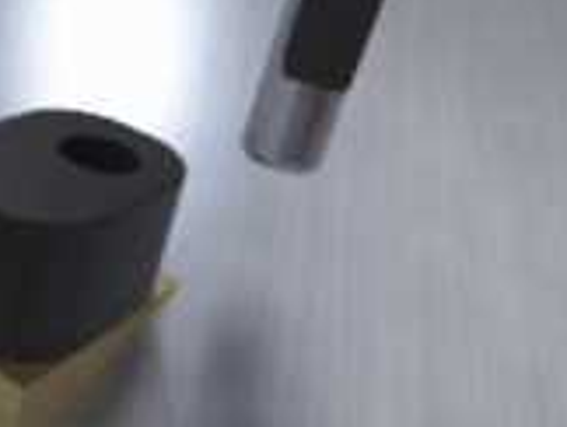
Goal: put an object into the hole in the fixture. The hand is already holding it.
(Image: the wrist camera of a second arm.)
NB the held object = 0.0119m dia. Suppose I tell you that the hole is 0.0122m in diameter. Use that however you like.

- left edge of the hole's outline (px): (59, 142)
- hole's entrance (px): (100, 154)
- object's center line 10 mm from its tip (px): (298, 98)
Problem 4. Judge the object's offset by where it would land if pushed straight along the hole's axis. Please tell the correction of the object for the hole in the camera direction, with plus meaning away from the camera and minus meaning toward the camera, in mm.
-5.5 mm
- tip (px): (276, 164)
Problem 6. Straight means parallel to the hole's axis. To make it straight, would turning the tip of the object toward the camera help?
No
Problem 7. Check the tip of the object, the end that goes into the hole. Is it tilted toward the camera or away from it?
Toward the camera
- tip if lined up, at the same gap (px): (105, 131)
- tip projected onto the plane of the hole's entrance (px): (269, 186)
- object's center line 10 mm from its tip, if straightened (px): (298, 101)
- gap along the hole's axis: 3.6 mm
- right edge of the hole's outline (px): (141, 166)
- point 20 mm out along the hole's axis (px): (132, 20)
